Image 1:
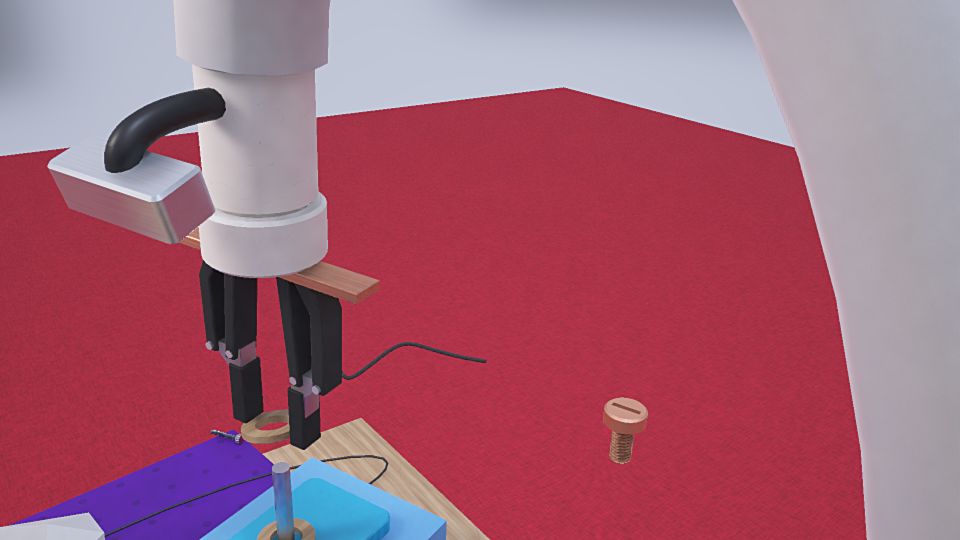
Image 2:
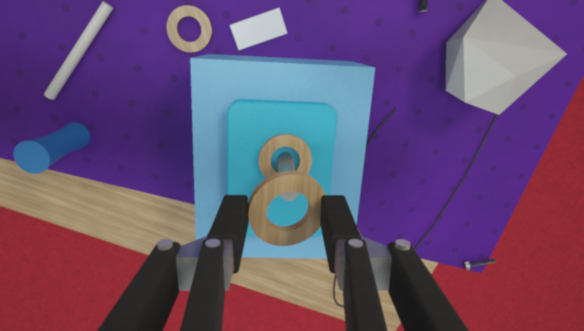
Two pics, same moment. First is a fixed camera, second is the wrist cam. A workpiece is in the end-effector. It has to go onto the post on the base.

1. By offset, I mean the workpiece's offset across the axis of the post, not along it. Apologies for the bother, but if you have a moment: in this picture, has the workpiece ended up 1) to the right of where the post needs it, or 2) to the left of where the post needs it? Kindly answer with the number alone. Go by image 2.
2
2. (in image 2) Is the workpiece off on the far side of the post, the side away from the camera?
No
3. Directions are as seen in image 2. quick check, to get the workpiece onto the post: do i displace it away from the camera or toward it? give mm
away from the camera, 5.9 mm
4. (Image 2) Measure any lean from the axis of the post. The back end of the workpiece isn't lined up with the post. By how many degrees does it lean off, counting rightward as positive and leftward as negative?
+10°
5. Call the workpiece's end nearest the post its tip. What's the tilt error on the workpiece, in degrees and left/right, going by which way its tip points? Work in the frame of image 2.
10° left
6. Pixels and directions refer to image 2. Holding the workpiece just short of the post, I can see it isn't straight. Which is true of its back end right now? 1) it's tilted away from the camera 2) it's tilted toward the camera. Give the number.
1
